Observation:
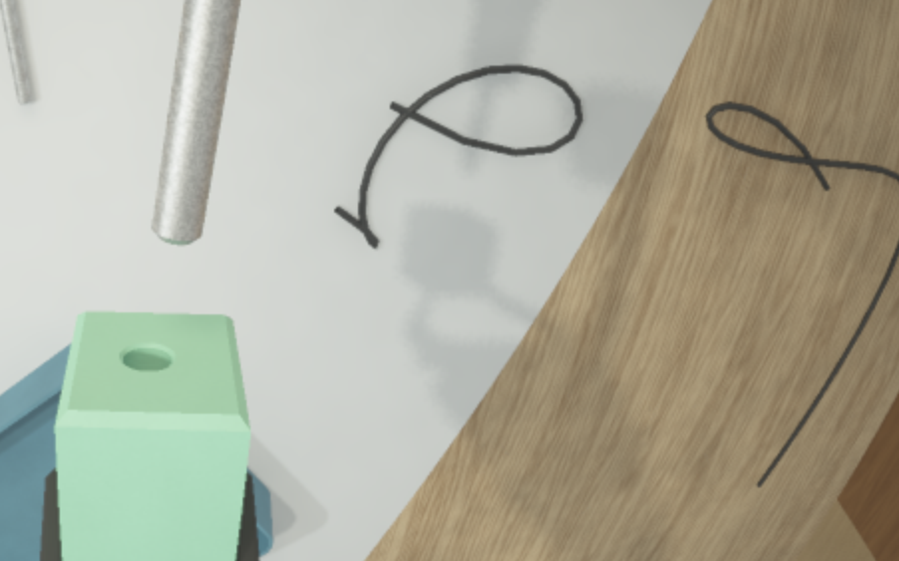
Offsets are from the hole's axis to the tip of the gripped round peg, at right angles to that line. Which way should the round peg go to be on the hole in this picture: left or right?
left
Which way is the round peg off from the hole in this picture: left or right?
right
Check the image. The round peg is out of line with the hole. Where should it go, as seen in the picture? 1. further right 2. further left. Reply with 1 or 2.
2
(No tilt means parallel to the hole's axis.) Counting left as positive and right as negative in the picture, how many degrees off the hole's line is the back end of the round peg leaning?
-6°
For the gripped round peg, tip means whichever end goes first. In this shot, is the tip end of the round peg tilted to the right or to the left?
It's tilted to the left.
